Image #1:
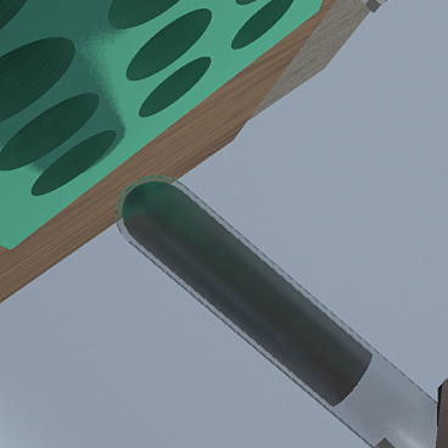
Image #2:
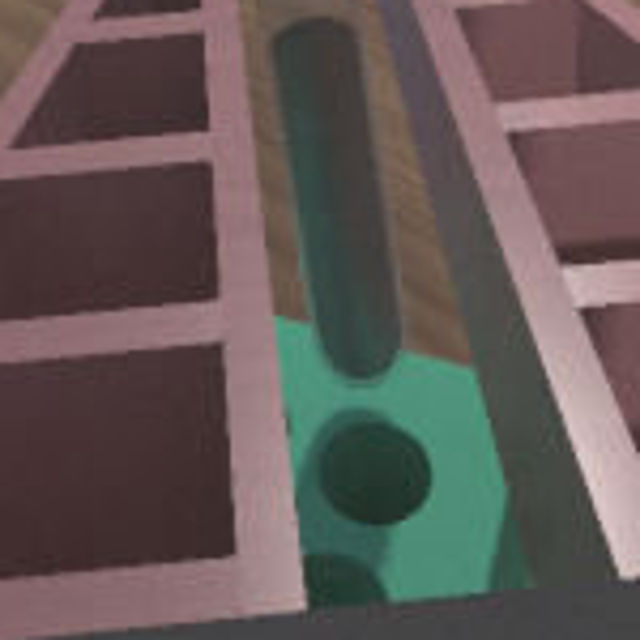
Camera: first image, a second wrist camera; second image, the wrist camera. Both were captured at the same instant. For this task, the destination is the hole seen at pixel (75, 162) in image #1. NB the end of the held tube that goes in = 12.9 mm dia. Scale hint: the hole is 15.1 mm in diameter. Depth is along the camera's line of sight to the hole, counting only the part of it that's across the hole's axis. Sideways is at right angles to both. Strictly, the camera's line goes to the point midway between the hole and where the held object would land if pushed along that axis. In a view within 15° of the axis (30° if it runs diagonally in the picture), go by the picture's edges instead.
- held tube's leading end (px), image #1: [127, 188]
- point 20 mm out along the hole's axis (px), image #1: [161, 255]
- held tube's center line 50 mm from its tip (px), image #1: [346, 374]
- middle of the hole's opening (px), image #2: [374, 471]
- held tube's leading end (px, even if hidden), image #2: [366, 372]
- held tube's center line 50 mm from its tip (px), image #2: [314, 48]
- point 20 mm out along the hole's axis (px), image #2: [368, 354]
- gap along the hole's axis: 6.6 mm
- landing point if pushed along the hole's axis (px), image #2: [368, 409]
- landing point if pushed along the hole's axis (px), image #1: [101, 160]
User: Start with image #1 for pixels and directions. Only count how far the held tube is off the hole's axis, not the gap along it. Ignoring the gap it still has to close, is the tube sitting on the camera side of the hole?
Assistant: No
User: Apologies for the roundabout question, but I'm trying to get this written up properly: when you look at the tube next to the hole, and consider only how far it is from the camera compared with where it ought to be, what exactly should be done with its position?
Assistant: Move it closer to the camera
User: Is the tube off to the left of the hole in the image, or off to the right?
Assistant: It's off to the right.
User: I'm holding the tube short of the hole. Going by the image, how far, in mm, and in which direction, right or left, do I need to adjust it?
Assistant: 3.2 mm, left
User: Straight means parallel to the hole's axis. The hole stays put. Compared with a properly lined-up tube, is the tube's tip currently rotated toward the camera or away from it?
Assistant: The tip is rotated 3° toward the camera.
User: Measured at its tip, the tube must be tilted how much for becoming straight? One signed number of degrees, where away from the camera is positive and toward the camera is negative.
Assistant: +3°
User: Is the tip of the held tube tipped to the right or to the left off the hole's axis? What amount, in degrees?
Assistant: left, 6°
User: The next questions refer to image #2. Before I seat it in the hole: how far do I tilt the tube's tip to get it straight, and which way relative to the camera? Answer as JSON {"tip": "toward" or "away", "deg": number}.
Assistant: {"tip": "away", "deg": 4}
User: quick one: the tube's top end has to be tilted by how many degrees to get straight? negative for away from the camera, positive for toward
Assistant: +4°
